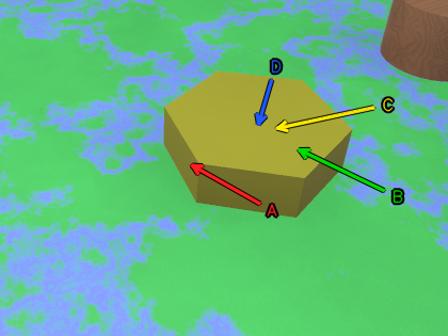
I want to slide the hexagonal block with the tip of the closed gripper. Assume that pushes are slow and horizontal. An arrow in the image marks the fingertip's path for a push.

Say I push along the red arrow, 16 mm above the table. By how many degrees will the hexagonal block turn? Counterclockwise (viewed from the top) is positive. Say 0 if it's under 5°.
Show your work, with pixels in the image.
The push goes from [259, 203] to [192, 165].
In the image, it goes mostly left.
The center of mass is at [252, 136]. Projected to the push's height, it's at [254, 128].
The push's line passes below the center of mass.
Pushing left, below the center of mass, turns it clockwise.
Answer: -17
